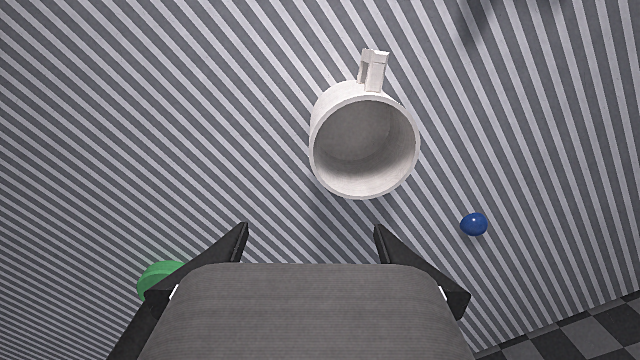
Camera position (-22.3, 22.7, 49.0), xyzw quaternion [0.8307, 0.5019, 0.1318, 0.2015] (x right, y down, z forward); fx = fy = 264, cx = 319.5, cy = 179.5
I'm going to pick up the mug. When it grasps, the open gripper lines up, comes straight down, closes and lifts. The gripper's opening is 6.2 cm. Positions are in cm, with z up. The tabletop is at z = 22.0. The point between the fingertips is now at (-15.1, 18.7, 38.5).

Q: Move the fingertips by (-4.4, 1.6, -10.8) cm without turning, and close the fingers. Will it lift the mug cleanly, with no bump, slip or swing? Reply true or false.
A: false

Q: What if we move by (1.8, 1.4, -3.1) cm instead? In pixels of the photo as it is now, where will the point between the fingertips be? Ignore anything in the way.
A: (346, 208)

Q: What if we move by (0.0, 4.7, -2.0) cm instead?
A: (391, 171)

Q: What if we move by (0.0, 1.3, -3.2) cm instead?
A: (330, 186)

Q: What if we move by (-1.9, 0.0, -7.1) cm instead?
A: (300, 146)
